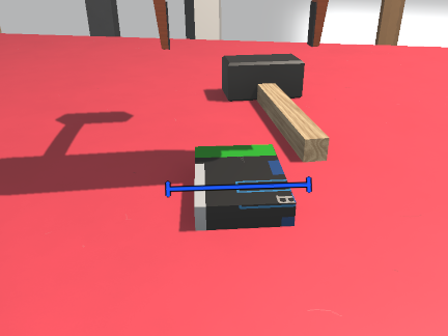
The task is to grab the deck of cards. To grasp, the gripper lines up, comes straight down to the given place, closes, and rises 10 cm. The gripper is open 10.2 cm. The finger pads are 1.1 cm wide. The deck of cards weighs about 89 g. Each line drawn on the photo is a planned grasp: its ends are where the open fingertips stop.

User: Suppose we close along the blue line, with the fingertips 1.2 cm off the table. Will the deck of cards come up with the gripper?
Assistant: Yes
